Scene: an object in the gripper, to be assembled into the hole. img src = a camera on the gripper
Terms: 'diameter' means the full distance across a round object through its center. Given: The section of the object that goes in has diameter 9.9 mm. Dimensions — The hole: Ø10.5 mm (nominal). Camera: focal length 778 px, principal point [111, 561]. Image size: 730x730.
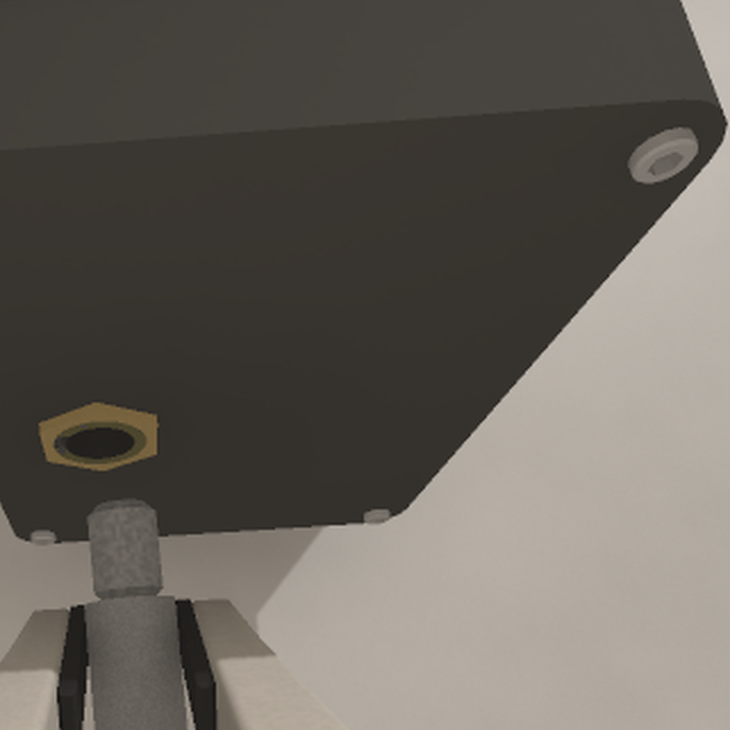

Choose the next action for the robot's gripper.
Swing the object's tail end 9.8° towards the camera, pivoting on its tip. Move the object 3 mm left and 1 mm away from the camera. Then guide it straight in.
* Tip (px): [120, 505]
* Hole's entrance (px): [100, 443]
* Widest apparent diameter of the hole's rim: 69 px
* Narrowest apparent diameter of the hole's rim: 31 px
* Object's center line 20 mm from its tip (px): [133, 643]
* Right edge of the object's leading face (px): [144, 502]
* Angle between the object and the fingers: 66.5°
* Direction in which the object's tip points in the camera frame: [-0.09, -0.99, 0.14]
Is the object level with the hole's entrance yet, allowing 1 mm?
No
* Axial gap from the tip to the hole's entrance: 11 mm
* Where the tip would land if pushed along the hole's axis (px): [116, 438]
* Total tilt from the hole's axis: 10.0°
